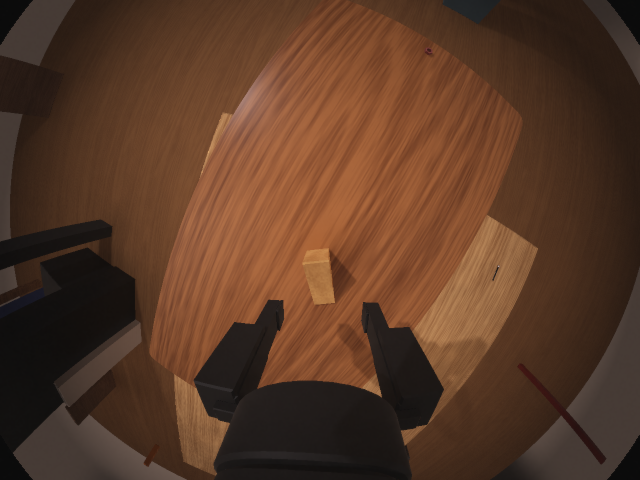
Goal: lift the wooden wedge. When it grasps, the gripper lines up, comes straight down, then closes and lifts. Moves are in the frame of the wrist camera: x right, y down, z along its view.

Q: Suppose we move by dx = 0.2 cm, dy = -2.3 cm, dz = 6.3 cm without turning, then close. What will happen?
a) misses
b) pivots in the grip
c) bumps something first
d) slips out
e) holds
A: e

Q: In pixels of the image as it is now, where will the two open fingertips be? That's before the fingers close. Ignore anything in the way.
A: (294, 271) and (354, 273)

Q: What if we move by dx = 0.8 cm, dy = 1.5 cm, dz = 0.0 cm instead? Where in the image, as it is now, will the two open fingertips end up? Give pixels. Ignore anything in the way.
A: (293, 326) and (370, 327)

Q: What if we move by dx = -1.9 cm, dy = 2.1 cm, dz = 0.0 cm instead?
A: (263, 331) and (338, 335)
